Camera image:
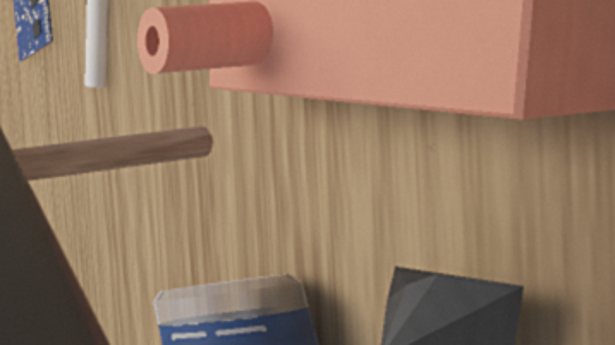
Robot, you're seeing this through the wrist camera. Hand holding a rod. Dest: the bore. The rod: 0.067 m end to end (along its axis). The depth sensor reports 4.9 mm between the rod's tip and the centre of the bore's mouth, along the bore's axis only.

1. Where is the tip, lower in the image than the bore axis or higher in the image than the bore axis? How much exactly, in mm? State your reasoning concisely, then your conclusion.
Tip at [207, 140], bore at [152, 41]
Gap along the axis ≈ 4.9 mm
Pushed straight in, it lands at [237, 137]
Its miss has a component of 102.4 px toward the bottom of the picture
Scale that way ≈ 6.03 px/mm
Offset = 102.4 / 6.03 = 17.0 mm
Final answer: lower, 17.0 mm
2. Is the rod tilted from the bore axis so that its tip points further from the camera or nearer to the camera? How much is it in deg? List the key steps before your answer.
Tip at [207, 140]
20 mm back along its center line: [81, 157]
If it were straight, that would be at [77, 153]
The difference has a component of 2.7 px nearer to the camera
At about 2.57 px/mm, that's 2.7 / 2.57 = 1.1 mm
Its rear end leans asin(1.1 / 20) = 3° that way, so its tip points further from the camera
Final answer: further, 3°
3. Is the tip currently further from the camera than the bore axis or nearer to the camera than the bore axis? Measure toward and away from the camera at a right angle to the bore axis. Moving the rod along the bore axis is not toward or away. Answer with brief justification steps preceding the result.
Tip at [207, 140], bore at [152, 41]
Gap along the axis ≈ 4.9 mm
Pushed straight in, it lands at [237, 137]
Its miss has a component of 79.2 px nearer to the camera
Scale that way ≈ 3.17 px/mm
Offset = 79.2 / 3.17 = 25.0 mm
Final answer: nearer
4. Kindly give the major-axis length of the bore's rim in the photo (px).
31 px
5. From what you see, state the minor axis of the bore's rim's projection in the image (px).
14 px
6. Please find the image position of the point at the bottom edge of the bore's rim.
[153, 56]
